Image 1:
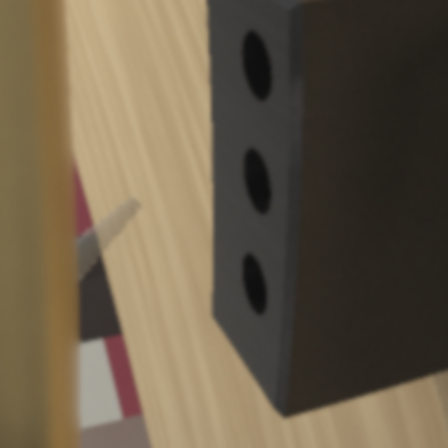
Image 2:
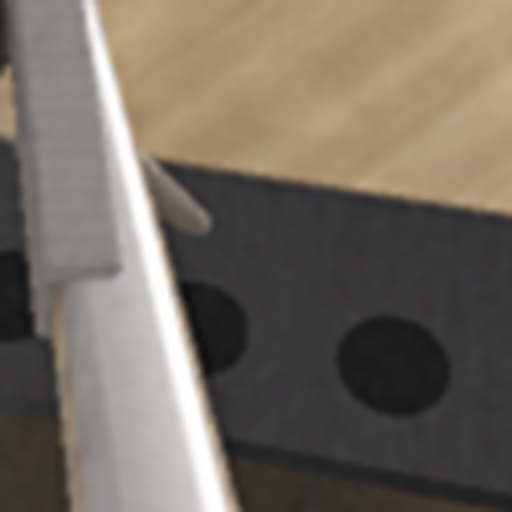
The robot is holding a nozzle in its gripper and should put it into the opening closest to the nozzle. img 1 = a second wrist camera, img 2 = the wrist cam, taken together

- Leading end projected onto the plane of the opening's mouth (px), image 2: x=202, y=330
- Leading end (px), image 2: x=201, y=226
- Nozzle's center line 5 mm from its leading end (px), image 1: x=110, y=227
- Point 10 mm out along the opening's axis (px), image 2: x=194, y=273
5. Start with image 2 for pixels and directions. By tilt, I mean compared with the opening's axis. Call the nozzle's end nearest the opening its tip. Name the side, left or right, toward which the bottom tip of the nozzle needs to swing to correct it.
left
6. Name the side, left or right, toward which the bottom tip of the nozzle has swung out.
right
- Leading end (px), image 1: x=136, y=201
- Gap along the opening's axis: 18 mm
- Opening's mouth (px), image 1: x=257, y=181
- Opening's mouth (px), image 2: x=194, y=329
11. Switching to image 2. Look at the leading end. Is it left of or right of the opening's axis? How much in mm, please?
Right, 1 mm
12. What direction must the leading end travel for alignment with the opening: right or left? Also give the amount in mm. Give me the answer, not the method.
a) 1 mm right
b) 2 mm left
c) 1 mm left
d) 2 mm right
c
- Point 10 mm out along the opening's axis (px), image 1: x=191, y=194
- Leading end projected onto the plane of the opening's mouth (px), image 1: x=257, y=177
